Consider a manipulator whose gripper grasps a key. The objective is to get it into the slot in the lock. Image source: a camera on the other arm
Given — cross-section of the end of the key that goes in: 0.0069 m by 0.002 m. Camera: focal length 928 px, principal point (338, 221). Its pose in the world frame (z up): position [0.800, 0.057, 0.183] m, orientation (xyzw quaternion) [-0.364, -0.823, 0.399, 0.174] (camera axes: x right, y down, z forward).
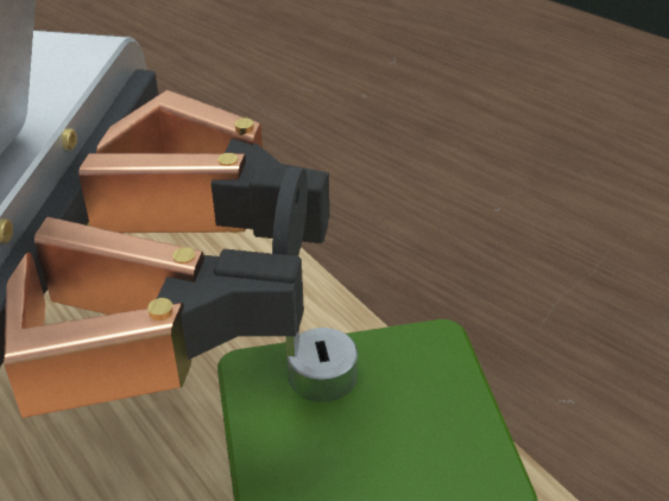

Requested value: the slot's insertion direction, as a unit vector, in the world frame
[0.00, 0.00, -1.00]
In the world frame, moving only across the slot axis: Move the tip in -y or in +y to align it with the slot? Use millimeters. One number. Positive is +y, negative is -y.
0.1
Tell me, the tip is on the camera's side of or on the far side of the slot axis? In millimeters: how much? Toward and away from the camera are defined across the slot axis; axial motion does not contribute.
6.9 mm to the camera's side
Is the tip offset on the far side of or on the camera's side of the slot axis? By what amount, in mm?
6.9 mm to the camera's side
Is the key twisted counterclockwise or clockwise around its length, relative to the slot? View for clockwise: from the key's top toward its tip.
clockwise
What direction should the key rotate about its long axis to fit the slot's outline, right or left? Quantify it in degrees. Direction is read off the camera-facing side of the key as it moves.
21° right
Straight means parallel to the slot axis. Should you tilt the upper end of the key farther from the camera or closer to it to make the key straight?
farther
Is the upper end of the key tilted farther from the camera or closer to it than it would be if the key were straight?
closer
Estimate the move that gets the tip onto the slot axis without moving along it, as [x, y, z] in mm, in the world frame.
[-9.9, 0.1, 0.0]
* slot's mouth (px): (322, 351)
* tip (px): (293, 353)
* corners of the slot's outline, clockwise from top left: (314, 341), (324, 340), (330, 361), (319, 362)
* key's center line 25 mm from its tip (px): (292, 284)
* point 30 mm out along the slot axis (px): (320, 262)
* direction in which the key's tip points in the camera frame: [-0.02, 0.72, 0.69]
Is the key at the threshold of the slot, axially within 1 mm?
no
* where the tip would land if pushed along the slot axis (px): (294, 372)
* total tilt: 5°
